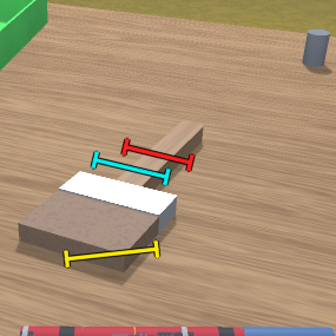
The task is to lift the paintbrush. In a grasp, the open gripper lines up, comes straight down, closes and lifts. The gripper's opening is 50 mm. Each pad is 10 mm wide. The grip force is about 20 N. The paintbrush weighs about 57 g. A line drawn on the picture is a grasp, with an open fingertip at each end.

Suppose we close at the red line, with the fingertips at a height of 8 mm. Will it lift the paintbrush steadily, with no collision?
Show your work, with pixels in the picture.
Open fingertips: (125, 146) and (190, 162)
Way in: clear.
The fingers overlap it by 4 mm from their tips.
Width at the pads: 18 mm
Once gripped, the pads press on it head-on.
Weight: about 57 g
Center of mass: (123, 195), 61 mm horizontally from the middle of where it's gripped
The pads can hold that.
Answer: Yes.
